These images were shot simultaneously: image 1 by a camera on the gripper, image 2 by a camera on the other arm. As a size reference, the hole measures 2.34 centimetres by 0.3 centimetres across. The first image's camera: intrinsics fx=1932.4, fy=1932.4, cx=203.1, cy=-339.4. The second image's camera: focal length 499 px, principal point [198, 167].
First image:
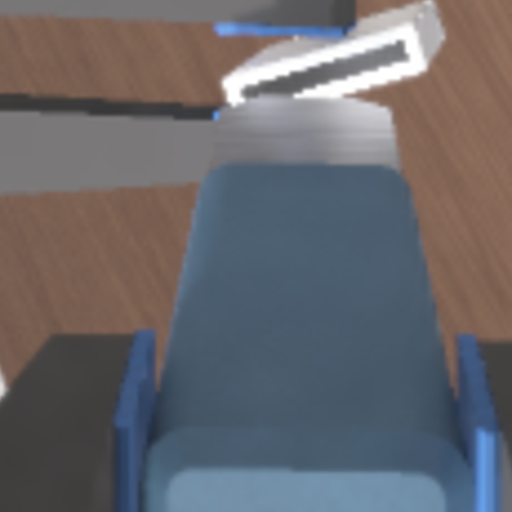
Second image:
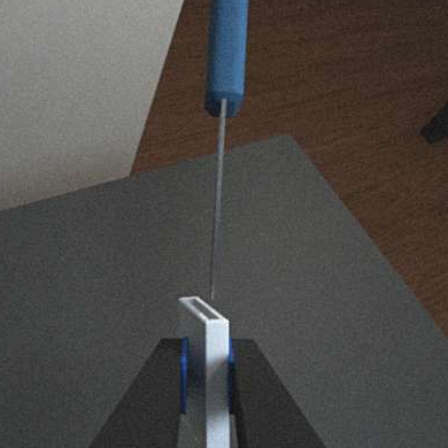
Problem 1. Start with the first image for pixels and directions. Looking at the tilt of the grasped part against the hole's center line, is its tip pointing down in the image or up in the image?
up
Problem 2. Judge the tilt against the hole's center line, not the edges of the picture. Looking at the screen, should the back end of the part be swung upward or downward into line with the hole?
upward
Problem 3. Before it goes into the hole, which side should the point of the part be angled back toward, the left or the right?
It should be angled back toward the right.
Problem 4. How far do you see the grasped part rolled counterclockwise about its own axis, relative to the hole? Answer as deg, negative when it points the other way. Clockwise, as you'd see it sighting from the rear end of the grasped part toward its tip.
-17.6
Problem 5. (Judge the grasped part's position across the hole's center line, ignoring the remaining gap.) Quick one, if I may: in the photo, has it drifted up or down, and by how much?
Down, 3 mm
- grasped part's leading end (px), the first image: [304, 98]
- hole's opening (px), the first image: [323, 74]
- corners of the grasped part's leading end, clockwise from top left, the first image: [261, 96], [348, 97], [348, 101], [261, 100]
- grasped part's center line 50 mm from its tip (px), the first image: [305, 199]
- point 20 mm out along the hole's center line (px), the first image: [302, 95]
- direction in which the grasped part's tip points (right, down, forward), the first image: [0.05, 0.01, 1.00]
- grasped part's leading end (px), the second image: [211, 297]
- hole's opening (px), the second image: [201, 308]
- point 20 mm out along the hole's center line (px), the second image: [201, 237]
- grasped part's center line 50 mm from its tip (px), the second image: [221, 123]
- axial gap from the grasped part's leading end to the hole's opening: 3 mm
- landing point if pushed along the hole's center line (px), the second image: [211, 309]
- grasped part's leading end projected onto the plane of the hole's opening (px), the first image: [308, 95]
